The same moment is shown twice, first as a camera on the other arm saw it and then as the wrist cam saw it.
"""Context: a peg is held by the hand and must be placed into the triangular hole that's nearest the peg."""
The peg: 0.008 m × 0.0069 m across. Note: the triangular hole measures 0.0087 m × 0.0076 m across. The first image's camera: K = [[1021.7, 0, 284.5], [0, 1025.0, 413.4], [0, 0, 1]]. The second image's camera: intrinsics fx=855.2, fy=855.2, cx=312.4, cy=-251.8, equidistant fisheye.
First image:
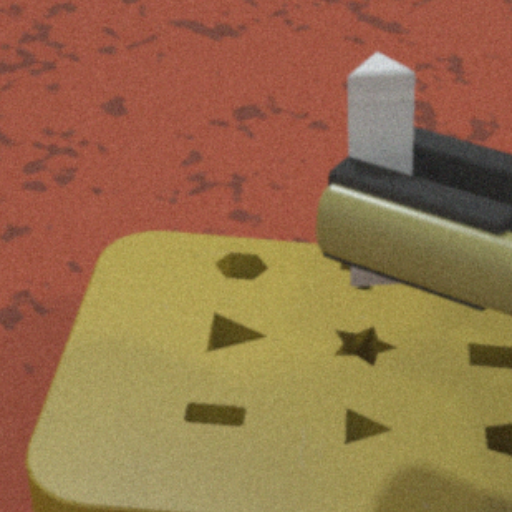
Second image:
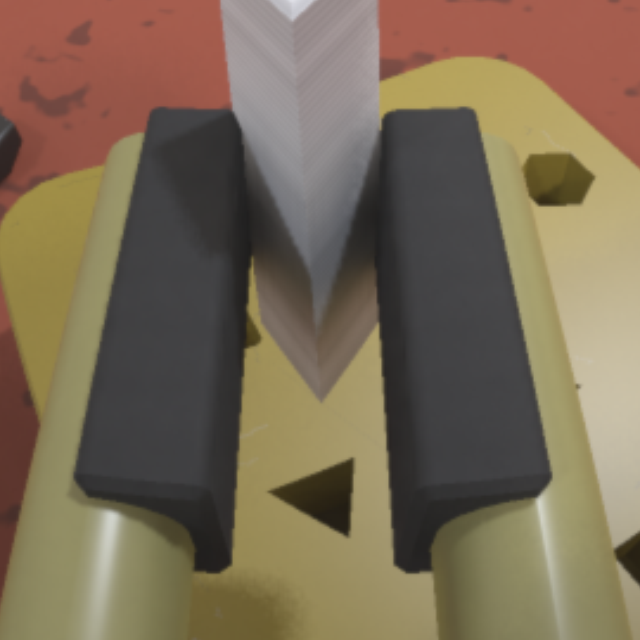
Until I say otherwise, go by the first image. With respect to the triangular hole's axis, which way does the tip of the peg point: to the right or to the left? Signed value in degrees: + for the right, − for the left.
6

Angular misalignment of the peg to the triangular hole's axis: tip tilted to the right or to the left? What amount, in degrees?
6 deg right

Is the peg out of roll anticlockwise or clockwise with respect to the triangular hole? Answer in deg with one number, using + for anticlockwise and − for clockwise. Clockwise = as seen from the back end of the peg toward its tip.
-26

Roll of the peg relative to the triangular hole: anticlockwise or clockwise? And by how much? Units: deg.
26 deg clockwise
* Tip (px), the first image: (378, 277)
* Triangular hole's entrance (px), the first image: (361, 427)
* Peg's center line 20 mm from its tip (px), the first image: (379, 143)
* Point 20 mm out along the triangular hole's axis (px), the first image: (376, 323)
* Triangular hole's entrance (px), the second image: (323, 495)
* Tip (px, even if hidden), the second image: (321, 351)
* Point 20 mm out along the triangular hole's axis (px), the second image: (324, 407)
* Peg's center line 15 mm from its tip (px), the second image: (309, 197)
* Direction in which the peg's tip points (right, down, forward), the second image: [0.05, 0.97, 0.24]
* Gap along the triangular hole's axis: 28 mm
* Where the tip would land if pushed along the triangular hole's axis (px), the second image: (320, 490)
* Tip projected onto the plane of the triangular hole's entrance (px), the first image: (357, 426)
